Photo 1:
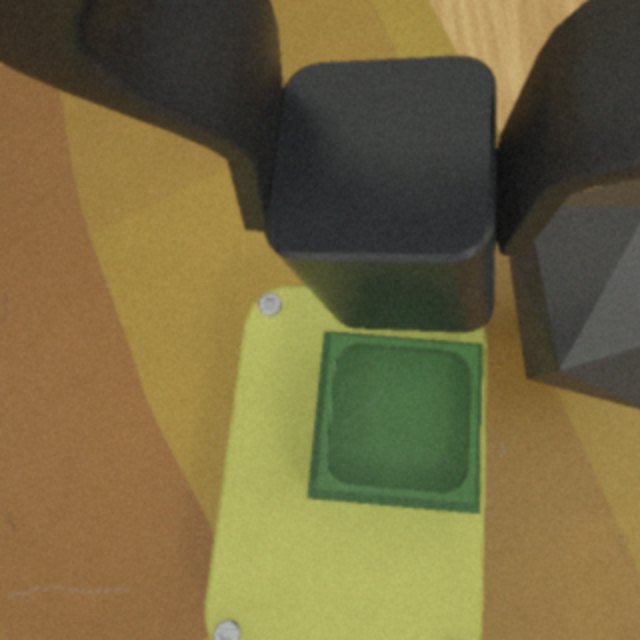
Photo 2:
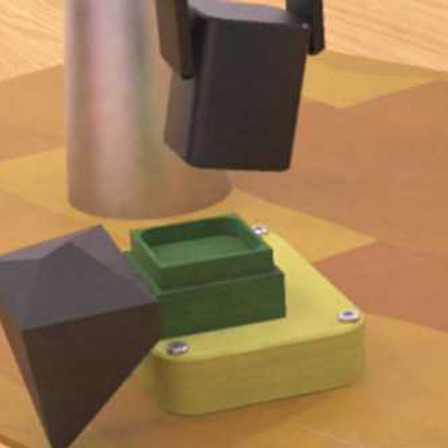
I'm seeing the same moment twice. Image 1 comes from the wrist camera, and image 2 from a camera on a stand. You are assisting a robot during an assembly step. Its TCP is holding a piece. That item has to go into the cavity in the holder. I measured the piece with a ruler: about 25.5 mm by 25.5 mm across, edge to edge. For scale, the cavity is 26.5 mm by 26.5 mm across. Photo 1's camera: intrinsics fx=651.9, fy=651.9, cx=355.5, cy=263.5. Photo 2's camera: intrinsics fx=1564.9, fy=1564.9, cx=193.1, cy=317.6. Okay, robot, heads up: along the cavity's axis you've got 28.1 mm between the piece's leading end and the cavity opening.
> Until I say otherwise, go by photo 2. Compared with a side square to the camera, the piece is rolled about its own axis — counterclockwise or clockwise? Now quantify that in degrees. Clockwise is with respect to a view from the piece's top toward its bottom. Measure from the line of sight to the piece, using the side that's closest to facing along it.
Counterclockwise, 20°
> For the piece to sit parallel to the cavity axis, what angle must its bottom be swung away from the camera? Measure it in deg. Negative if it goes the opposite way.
+4
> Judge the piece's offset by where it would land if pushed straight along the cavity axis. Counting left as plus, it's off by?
-7.4 mm
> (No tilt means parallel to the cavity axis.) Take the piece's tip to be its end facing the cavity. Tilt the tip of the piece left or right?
Right
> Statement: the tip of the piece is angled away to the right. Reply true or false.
false
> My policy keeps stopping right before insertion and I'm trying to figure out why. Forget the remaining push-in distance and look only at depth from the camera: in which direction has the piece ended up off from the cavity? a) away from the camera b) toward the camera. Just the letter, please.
b
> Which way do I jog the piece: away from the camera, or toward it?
away
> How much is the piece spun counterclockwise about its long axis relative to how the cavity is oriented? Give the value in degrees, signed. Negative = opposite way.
0
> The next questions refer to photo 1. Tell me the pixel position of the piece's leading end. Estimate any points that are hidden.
(413, 253)
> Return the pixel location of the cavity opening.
(400, 415)
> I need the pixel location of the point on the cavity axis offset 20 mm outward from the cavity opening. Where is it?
(407, 402)
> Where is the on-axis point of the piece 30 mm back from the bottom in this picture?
(384, 166)
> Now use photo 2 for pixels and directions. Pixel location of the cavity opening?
(199, 239)
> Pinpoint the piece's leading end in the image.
(225, 156)
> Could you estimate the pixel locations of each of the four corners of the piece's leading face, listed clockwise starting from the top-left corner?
(161, 140), (256, 144), (292, 172), (191, 168)
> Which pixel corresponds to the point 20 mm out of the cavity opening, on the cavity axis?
(194, 163)
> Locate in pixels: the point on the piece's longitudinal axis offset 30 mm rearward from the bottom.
(242, 27)
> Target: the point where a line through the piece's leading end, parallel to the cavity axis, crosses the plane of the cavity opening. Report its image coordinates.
(231, 268)
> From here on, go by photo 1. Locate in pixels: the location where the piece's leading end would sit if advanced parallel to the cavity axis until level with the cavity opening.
(402, 301)
